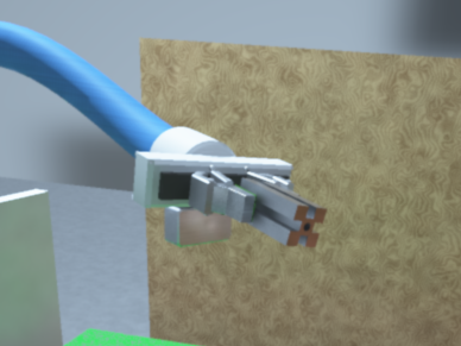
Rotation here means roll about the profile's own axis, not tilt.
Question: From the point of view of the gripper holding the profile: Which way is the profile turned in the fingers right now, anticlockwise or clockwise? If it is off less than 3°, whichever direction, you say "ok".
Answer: anticlockwise
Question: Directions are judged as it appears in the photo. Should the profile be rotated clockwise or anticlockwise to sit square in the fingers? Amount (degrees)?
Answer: anticlockwise, 7°
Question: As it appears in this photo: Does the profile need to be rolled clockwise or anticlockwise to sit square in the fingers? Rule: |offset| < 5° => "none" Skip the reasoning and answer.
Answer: anticlockwise
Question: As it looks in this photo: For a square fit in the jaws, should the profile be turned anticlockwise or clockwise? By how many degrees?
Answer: anticlockwise, 7°
